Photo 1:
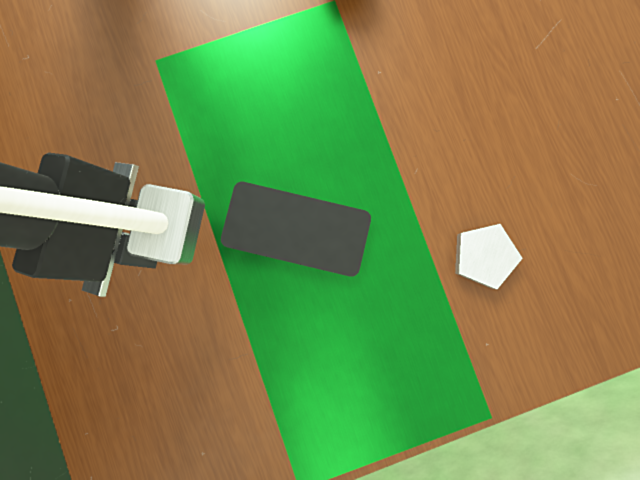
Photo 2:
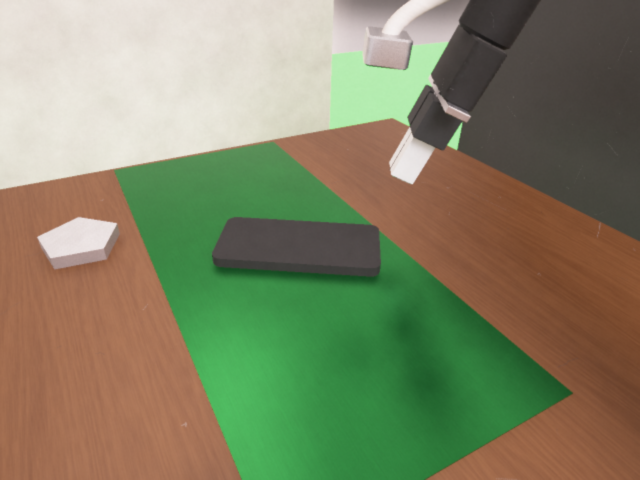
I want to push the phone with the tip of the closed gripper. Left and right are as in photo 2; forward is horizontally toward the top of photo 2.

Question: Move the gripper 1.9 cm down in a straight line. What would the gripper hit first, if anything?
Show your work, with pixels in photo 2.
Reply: Path of the gripper's tip: (399, 174) to (397, 190)
Height above the table: 6.6 cm to 4.8 cm
Nothing is in the way.
Answer: Nothing
